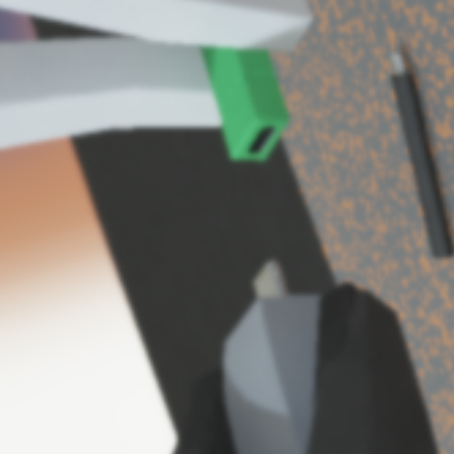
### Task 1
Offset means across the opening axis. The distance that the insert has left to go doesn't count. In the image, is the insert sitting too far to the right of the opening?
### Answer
No
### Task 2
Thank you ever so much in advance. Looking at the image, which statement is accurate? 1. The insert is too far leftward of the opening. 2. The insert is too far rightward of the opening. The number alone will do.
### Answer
1
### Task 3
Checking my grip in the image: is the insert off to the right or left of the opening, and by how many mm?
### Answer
Left, 4.3 mm
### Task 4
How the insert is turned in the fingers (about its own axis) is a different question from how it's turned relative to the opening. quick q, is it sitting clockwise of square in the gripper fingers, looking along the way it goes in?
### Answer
no
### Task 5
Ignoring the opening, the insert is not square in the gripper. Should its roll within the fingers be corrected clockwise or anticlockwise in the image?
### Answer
Clockwise
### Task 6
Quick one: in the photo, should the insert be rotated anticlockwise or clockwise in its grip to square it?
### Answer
It should be rotated clockwise in its grip.
